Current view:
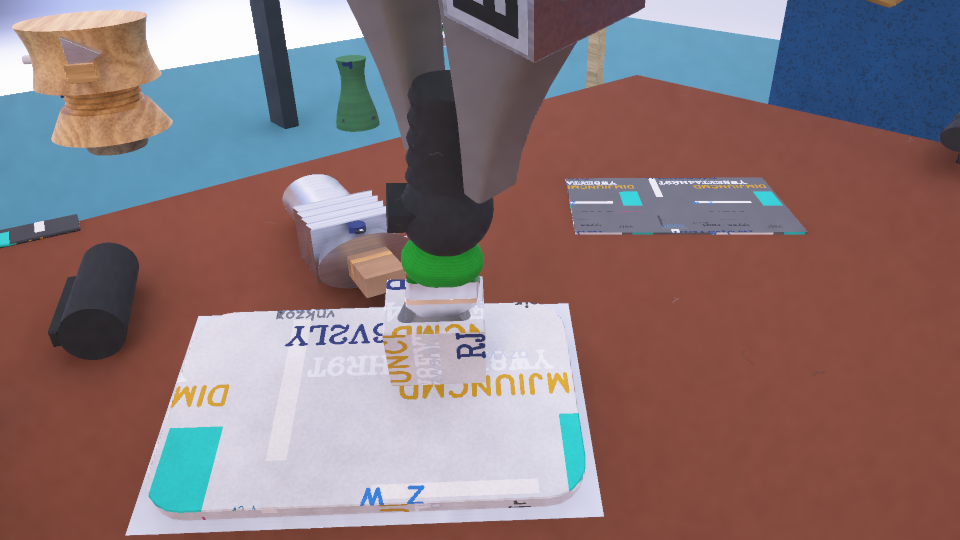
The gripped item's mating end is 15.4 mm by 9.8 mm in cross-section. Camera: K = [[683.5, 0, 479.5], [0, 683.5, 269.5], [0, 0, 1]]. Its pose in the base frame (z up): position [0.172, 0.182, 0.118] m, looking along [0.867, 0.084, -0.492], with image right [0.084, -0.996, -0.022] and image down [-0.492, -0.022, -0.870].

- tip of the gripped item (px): (438, 307)
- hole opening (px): (434, 303)
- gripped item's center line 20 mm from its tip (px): (444, 240)
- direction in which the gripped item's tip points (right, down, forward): [-0.10, 0.71, 0.70]
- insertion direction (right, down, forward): [0.01, 0.70, 0.71]
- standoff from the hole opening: 1 mm
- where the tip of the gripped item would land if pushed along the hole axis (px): (438, 309)
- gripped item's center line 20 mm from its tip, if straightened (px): (432, 241)
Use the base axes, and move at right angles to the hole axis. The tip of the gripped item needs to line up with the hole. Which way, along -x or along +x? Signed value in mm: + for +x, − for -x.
1
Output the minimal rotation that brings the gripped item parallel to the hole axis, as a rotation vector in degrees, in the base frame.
[-6, -1, -2]
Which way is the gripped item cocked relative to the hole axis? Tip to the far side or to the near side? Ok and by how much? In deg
0°
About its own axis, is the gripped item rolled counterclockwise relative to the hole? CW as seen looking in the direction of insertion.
yes
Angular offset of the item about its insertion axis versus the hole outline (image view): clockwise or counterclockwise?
counterclockwise
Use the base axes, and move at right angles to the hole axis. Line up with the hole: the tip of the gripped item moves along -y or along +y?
+y
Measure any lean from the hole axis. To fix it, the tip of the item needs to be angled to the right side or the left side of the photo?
It needs to be angled to the right side.
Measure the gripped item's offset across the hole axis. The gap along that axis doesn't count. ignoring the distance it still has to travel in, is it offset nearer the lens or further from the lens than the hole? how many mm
nearer the lens, 2 mm
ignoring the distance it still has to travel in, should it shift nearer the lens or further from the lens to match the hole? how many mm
further from the lens, 2 mm
